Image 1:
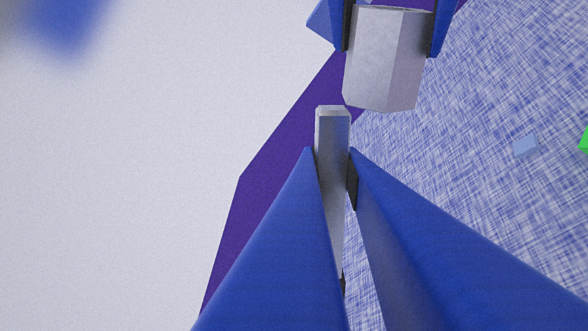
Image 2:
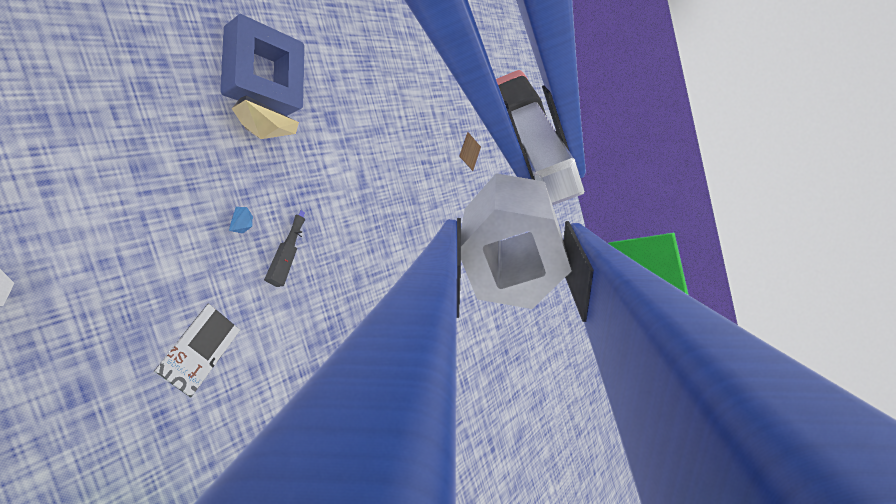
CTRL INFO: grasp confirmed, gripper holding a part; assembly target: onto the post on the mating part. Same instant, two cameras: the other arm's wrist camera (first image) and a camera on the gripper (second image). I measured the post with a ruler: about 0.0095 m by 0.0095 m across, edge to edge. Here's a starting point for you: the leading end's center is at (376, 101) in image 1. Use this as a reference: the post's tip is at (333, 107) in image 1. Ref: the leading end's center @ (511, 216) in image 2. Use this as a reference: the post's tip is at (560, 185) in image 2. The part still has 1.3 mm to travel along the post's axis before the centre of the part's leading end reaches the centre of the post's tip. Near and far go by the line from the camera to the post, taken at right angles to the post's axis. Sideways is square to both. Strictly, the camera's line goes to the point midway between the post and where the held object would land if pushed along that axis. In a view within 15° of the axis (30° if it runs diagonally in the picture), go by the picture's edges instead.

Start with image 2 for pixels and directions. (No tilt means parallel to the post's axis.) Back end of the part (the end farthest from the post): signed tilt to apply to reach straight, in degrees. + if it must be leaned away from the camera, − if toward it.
6°
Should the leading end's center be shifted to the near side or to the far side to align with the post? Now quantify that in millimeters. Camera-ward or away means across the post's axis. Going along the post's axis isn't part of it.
Near side, 2.3 mm
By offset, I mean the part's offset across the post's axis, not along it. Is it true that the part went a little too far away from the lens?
Yes
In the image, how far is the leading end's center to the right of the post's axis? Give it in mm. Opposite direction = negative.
-12.9
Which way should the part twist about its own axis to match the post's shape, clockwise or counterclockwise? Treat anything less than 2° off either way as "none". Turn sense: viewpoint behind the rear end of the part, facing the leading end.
none
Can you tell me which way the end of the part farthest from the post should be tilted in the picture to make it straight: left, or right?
Right
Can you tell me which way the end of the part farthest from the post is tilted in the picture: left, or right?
Left
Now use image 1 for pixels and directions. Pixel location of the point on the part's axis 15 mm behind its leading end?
(385, 48)
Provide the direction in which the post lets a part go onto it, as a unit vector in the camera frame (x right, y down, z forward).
[-0.01, 0.93, 0.36]
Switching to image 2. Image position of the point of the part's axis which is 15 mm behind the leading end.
(513, 241)
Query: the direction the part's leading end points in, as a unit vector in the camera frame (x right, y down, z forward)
[0.08, -0.40, 0.91]
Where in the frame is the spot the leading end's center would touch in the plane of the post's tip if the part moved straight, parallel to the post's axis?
(511, 214)
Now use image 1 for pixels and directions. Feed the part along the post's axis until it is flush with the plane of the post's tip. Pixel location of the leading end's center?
(376, 105)
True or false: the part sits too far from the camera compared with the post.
True
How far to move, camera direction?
4.8 mm toward the camera.
